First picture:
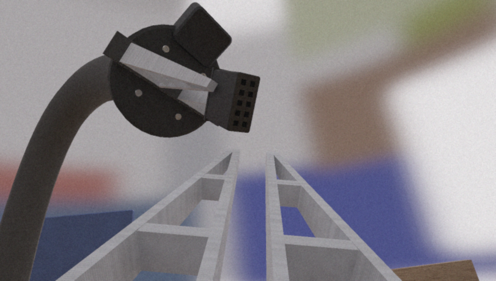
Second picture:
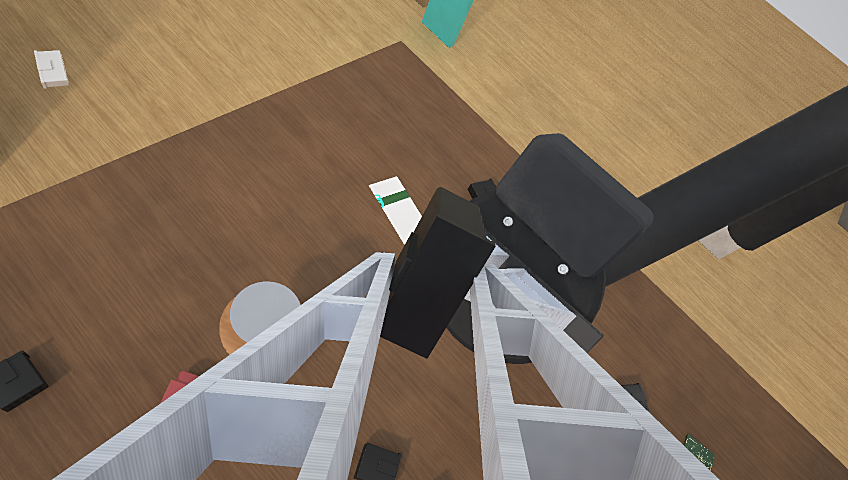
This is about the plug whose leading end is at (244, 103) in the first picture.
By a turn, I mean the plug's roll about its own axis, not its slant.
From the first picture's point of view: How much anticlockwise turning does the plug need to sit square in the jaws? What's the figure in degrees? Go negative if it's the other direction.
-23.5
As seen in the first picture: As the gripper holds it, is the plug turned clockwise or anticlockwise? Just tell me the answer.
Anticlockwise
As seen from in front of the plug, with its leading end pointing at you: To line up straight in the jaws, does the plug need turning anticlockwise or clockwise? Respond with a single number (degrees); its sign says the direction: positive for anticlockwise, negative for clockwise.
-23.5
